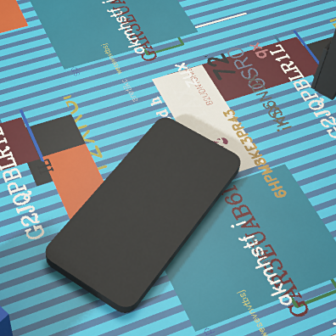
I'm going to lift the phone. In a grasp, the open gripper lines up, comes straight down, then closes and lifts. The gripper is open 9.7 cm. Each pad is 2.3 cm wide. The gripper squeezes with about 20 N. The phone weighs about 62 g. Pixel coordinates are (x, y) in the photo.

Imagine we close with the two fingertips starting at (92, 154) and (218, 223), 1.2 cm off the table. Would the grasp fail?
Yes
